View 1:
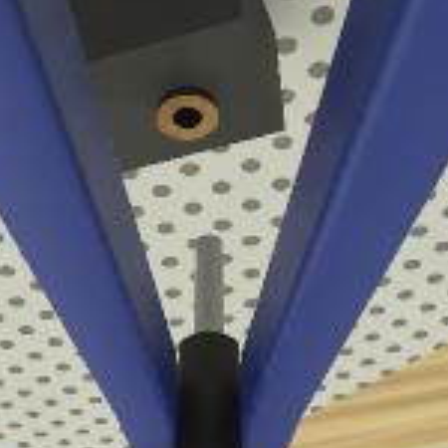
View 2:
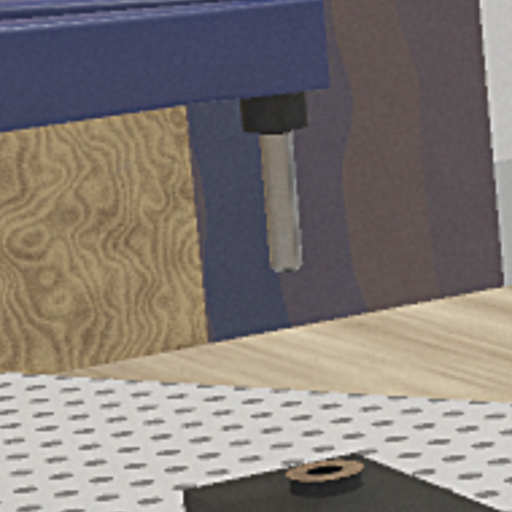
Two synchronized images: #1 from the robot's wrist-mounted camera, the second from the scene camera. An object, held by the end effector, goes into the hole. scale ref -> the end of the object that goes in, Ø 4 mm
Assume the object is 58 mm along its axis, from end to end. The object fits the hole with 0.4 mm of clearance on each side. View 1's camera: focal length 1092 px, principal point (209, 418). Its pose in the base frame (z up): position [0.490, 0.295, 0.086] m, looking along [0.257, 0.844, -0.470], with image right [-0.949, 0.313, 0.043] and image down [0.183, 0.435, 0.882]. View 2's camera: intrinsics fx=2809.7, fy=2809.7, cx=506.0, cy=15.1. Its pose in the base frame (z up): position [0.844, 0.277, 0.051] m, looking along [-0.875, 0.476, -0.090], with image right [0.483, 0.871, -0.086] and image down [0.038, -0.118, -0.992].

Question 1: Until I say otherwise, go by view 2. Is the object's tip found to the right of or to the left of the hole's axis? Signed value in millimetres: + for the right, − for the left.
-2
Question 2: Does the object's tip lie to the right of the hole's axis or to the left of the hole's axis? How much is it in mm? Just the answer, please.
2 mm left
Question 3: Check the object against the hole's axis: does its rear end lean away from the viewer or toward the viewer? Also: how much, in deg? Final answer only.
2.4° toward
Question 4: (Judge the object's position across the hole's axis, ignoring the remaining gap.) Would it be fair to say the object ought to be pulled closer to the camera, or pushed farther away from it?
pulled
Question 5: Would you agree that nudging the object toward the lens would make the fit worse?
No
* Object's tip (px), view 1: (209, 239)
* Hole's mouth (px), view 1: (187, 117)
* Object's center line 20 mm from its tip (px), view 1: (209, 360)
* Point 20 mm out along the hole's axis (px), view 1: (192, 220)
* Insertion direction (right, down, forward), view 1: [-0.04, -0.88, 0.47]
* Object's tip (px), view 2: (286, 269)
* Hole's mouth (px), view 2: (324, 470)
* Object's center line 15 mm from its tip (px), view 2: (277, 151)
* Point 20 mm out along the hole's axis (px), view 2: (310, 312)
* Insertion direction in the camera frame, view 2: [0.09, 0.99, 0.09]
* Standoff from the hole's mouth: 25 mm
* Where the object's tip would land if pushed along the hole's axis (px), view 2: (305, 468)
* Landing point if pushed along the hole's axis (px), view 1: (202, 107)
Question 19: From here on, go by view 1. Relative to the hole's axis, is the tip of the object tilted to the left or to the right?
Right
